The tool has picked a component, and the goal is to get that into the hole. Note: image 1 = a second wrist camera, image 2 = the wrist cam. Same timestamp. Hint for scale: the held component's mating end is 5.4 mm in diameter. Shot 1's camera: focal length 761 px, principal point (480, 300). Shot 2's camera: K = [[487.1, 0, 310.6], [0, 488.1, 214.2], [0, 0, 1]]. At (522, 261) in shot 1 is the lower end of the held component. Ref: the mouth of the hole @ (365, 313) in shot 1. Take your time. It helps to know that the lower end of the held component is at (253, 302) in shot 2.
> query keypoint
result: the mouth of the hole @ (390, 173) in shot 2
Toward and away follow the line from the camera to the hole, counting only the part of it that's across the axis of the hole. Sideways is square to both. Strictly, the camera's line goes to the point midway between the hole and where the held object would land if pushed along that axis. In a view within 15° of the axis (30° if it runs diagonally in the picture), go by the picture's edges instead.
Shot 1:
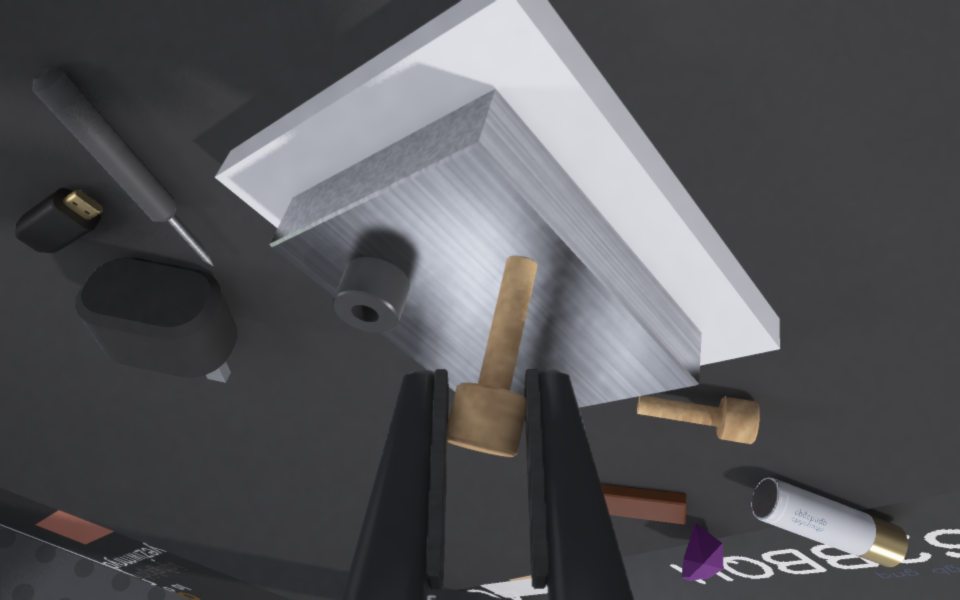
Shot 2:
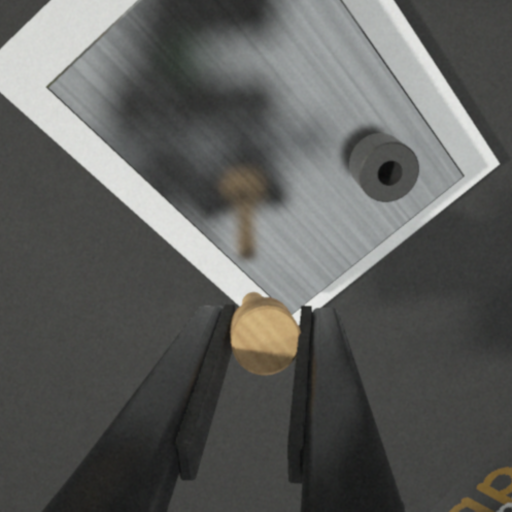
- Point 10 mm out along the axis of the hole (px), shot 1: (350, 352)
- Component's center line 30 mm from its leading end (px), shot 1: (483, 432)
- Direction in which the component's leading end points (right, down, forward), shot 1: [0.22, -0.94, 0.26]
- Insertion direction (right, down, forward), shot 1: [0.21, -0.79, 0.58]
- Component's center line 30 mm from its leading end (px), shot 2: (265, 337)
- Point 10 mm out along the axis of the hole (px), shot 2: (405, 187)
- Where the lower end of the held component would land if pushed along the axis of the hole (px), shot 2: (252, 296)
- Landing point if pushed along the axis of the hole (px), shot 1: (525, 248)
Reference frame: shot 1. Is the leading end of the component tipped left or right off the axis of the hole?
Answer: Left
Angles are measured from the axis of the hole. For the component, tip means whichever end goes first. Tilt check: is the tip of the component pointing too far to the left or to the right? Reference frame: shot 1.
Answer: left
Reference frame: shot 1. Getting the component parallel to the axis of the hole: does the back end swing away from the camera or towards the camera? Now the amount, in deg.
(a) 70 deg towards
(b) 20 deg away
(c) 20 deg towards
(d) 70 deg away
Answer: c
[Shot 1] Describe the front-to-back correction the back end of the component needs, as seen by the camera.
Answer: Leaning toward the camera
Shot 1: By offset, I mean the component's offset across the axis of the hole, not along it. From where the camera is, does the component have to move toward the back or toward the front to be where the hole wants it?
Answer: back
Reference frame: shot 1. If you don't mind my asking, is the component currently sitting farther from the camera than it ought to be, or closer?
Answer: closer
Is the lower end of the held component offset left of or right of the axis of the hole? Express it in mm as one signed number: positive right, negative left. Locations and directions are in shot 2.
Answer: -41.8
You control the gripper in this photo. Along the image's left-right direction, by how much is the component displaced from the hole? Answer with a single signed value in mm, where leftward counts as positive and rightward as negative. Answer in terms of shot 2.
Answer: +41.8 mm
